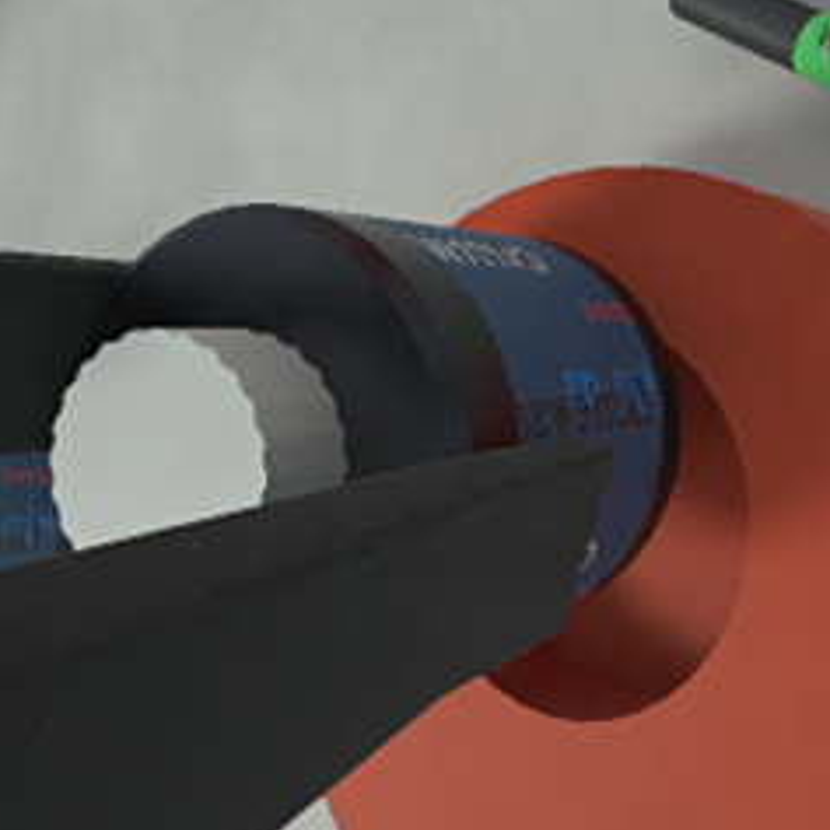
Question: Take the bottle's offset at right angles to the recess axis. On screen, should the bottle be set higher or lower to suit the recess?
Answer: lower
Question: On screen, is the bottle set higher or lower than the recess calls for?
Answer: higher
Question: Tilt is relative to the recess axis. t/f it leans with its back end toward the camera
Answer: true
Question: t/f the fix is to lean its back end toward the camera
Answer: false
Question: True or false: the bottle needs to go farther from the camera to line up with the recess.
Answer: False
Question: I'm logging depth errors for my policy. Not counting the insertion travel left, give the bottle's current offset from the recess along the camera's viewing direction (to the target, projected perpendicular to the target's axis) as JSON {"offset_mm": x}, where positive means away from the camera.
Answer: {"offset_mm": 6}
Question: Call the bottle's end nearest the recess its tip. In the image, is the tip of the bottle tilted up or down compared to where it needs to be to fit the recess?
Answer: up
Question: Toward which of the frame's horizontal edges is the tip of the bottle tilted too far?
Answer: Toward the top edge
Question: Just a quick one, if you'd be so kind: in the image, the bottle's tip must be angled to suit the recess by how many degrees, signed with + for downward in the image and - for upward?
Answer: +3°
